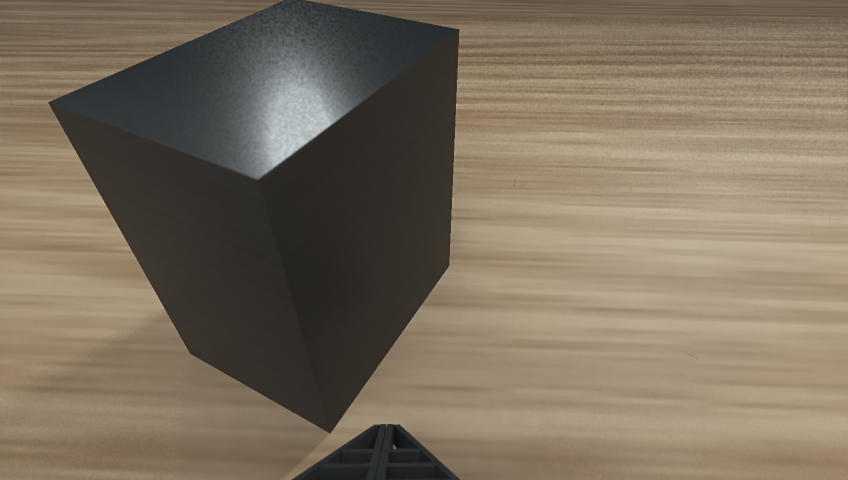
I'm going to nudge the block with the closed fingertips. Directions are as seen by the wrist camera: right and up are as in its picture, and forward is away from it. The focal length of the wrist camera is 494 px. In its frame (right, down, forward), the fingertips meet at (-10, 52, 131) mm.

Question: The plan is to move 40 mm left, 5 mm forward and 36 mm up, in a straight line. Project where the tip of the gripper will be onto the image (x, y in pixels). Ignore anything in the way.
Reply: (243, 296)

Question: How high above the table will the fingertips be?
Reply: 38 mm

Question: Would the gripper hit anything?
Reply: Yes
